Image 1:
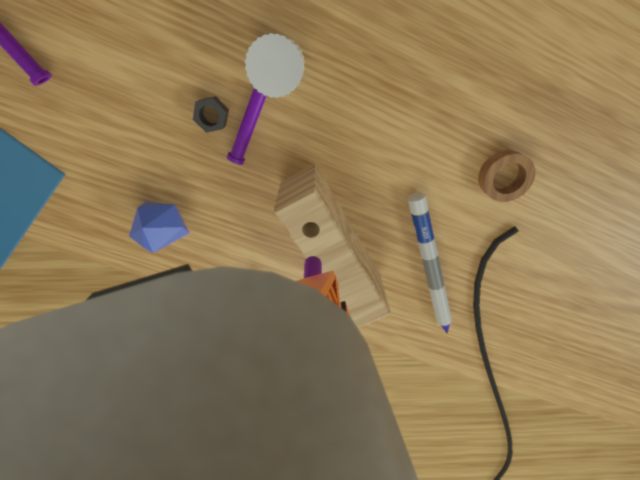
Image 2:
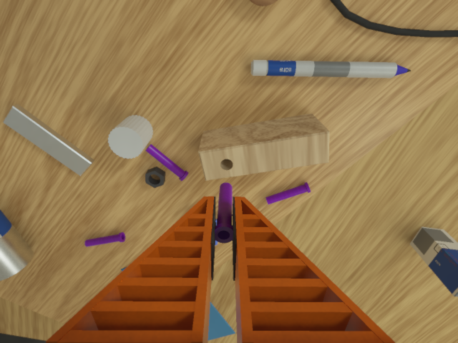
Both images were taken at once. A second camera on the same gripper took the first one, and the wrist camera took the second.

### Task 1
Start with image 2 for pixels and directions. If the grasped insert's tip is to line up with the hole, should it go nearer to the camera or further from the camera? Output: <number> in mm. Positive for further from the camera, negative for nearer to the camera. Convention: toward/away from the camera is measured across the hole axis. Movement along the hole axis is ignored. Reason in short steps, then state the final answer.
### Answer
Image 2: tip at (225, 187), hole at (226, 164)
Image 1: tip at (313, 263), hole at (310, 229)
Let g be the gap along the axis, d the offset away from image 2's camera, and s the offset to the right in image 2
s ≈ -0.1 mm
In image 2 it looks 11.1 mm out along the axis: 0.46 g + 0.89 d = 11.1
In image 1 it looks 1.1 mm across the axis (right is positive): -0.94 d + 0.35 s = 1.1
Solving: g = 26.5 mm, d = -1.2 mm
=> +1.2
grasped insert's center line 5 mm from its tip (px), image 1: (312, 271)
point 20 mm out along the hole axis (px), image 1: (310, 255)
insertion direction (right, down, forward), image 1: [-0.01, -0.48, 0.88]
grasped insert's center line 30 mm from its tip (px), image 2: (223, 230)
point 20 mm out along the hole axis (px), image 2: (226, 183)
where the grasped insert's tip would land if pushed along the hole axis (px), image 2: (226, 162)
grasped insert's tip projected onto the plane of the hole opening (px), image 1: (313, 228)
